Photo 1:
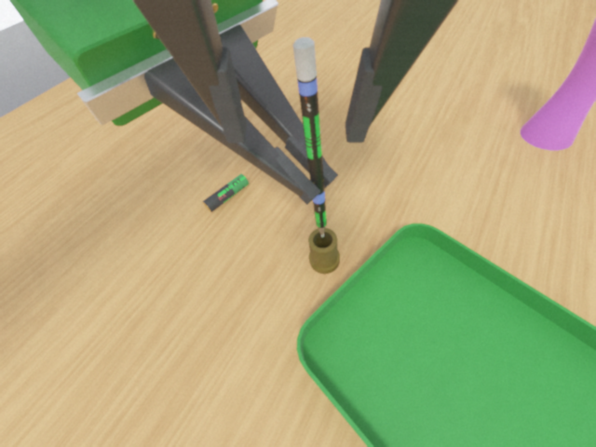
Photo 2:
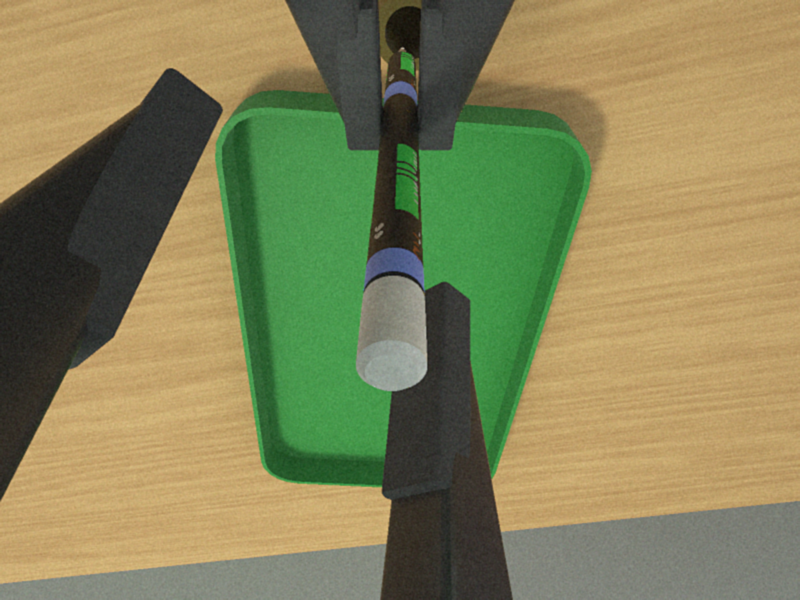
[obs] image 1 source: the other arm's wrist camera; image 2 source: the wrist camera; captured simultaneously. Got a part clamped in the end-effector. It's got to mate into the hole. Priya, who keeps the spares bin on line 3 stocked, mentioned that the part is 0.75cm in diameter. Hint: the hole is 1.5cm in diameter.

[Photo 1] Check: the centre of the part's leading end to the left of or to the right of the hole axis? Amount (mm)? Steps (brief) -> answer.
Leading end at [322, 237], hole at [322, 239]
Gap along the axis ≈ 8.7 mm
Pushed straight in, it lands at [323, 243]
Its miss has a component of 0.1 px right
Scale that way ≈ 1.33 px/mm
Offset = 0.1 / 1.33 = 0.1 mm
Final answer: 0.1 mm right

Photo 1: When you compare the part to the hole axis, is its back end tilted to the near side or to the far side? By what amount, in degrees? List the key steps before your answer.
Leading end at [322, 237]
50 mm back along its center line: [318, 192]
If it were straight, that would be at [318, 191]
The difference has a component of 0.3 px to the near side
At about 1.31 px/mm, that's 0.3 / 1.31 = 0.2 mm
Its back end leans asin(0.2 / 50) = 0° that way
Final answer: 0°

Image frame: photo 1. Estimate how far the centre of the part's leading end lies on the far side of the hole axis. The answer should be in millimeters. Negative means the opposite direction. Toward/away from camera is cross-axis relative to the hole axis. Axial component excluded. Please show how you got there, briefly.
Photo 1: leading end at [322, 237], hole at [322, 239]
Photo 2: leading end at [402, 49], hole at [409, 33]
Let g be the gap along the axis, d the offset away from photo 1's camera, and s the offset to the right in photo 1
s ≈ 0.1 mm
In photo 1 it looks 1.8 mm out along the axis: 0.52 g + 0.86 d = 1.8
In photo 2 it looks 4.0 mm out along the axis: 0.21 g - 0.65 d + 0.73 s = 4.0
Solving: g = 8.8 mm, d = -3.2 mm
Final answer: -3.2
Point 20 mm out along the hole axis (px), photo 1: [321, 224]
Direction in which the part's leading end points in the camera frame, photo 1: [0.13, 0.57, 0.81]
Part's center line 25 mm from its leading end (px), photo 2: [401, 74]
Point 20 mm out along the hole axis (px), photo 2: [410, 50]
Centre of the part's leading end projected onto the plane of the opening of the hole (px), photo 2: [402, 41]

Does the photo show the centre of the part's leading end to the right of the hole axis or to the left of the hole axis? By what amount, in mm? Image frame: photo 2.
2.2 mm left
